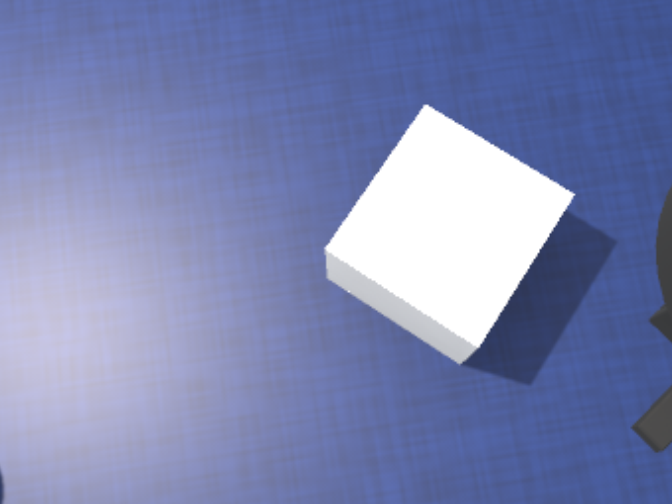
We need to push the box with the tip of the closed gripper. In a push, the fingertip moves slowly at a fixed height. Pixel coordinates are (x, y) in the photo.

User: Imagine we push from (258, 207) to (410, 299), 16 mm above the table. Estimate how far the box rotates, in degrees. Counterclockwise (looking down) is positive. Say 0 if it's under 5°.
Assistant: 39
